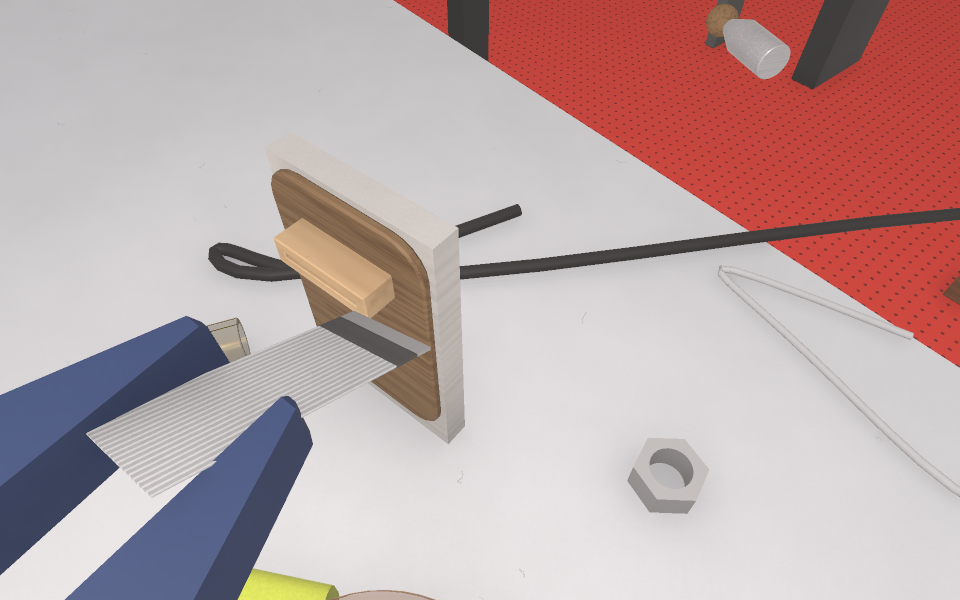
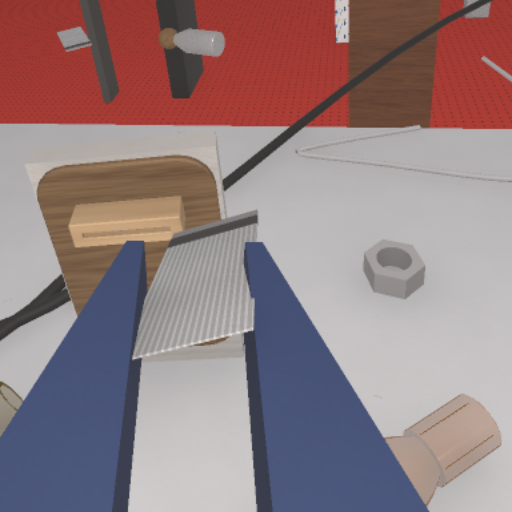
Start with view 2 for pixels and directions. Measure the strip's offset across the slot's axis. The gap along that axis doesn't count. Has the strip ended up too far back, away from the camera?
No
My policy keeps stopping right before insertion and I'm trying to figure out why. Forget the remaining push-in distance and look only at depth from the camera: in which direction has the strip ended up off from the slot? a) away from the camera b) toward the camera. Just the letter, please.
b
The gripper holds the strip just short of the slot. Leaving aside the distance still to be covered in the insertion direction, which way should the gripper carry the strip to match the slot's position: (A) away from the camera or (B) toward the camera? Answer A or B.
A
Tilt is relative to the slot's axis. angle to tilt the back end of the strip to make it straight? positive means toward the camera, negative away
-20°
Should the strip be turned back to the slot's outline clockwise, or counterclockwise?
clockwise
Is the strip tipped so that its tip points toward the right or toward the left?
Its tip points toward the right.
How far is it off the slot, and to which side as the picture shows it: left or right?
23.9 mm to the right
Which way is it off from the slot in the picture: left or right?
Right
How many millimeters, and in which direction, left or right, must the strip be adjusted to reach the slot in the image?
23.9 mm, left
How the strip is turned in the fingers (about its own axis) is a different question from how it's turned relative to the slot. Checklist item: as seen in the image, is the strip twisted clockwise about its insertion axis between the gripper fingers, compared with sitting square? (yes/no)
No
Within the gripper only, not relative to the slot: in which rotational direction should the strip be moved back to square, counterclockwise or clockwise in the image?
Clockwise
